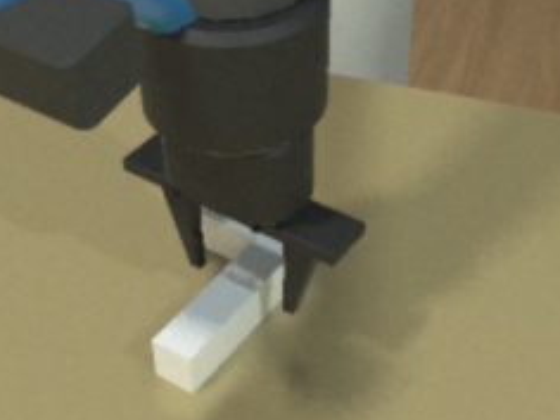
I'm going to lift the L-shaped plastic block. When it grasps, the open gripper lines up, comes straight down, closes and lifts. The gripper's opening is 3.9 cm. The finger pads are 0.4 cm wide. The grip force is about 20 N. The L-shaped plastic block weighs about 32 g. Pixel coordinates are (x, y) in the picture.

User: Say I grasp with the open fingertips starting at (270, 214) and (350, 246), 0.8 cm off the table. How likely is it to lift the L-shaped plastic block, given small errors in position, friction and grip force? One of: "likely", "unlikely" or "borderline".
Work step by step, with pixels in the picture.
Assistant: Way in: clear.
Between the pads: nothing. They close 0.6 cm to the side of it.
Answer: unlikely
